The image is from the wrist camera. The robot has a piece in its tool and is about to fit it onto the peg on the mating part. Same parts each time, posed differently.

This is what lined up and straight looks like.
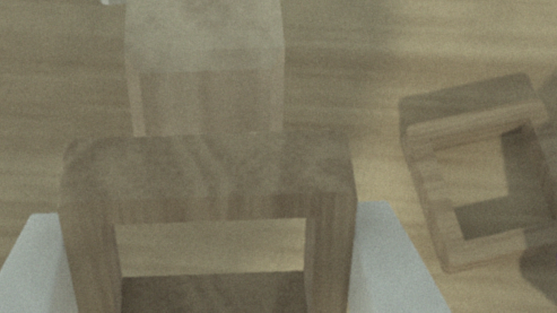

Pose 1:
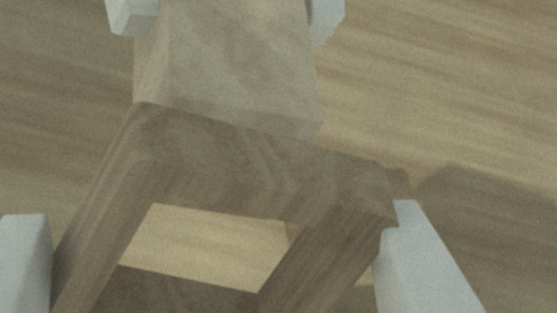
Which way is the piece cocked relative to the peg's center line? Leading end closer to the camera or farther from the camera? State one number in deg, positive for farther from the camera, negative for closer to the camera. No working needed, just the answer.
2
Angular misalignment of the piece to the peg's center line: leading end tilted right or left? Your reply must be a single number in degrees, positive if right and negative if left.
-2
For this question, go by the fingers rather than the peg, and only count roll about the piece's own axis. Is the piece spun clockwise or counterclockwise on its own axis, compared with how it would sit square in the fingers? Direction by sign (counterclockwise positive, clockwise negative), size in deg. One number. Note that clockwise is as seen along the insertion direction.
-25
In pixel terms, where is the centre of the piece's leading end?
x=210, y=218
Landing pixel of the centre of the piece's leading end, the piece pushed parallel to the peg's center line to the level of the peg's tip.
x=207, y=151

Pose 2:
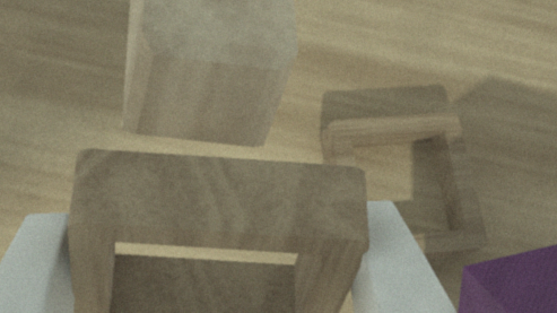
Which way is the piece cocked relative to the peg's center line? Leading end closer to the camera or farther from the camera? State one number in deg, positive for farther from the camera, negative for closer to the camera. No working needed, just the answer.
-8
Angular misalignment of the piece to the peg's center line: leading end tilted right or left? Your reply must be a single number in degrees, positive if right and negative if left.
2
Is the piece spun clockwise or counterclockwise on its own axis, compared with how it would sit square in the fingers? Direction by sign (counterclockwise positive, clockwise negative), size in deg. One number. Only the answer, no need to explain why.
-6
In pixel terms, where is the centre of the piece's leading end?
x=211, y=219
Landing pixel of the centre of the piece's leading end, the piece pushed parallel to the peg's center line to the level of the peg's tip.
x=210, y=95

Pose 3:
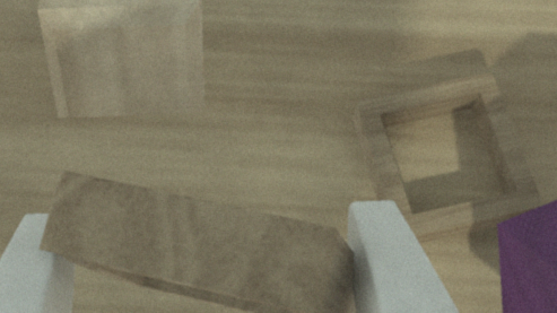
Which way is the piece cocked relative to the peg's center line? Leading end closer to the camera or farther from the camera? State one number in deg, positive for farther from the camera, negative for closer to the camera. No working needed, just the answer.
-30
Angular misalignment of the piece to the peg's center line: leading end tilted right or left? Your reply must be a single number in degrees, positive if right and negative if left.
14
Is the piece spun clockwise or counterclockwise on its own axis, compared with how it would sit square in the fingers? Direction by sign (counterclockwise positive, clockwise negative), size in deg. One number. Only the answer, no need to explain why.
13
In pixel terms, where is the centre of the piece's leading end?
x=223, y=222
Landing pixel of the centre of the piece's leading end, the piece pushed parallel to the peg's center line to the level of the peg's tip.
x=218, y=91

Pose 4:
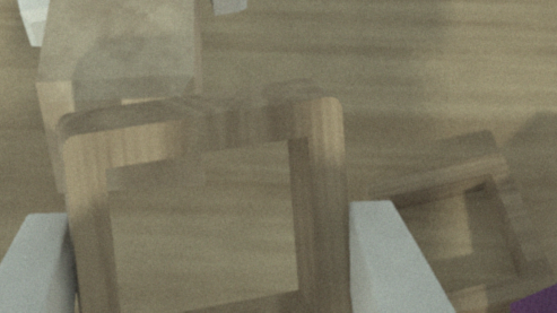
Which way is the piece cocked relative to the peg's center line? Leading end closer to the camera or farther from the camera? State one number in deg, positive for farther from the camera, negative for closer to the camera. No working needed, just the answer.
26
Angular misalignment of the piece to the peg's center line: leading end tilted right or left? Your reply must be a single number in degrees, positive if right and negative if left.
-11
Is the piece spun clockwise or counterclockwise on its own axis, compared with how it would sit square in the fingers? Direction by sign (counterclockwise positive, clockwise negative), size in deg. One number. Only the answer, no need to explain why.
3
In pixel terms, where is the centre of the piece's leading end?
x=200, y=219
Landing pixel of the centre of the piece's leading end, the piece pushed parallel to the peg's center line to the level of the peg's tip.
x=199, y=136

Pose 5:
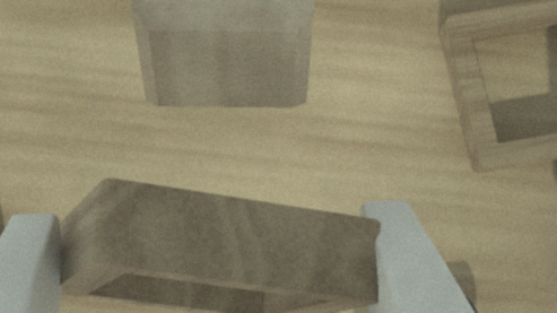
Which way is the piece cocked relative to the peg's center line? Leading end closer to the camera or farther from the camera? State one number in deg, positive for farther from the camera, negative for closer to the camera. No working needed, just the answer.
-14
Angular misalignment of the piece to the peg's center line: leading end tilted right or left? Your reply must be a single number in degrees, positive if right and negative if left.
3
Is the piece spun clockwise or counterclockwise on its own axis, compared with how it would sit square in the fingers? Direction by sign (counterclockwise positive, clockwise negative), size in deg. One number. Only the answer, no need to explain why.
-17
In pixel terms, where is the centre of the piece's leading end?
x=208, y=222
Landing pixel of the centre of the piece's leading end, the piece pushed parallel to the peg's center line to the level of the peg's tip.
x=211, y=120
